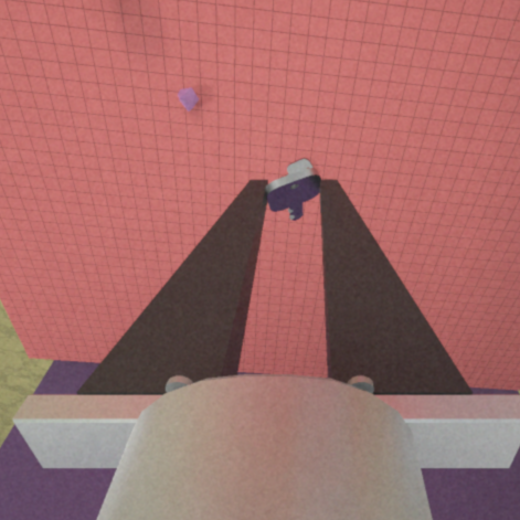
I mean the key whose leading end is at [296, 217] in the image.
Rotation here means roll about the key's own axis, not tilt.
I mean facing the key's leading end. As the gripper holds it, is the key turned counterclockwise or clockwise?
clockwise
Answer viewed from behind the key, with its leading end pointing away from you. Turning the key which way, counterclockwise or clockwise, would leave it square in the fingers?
clockwise
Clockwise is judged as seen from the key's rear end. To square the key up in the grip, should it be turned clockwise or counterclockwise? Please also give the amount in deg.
22° clockwise
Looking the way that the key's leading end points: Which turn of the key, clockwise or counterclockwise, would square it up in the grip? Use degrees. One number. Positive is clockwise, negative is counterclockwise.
22
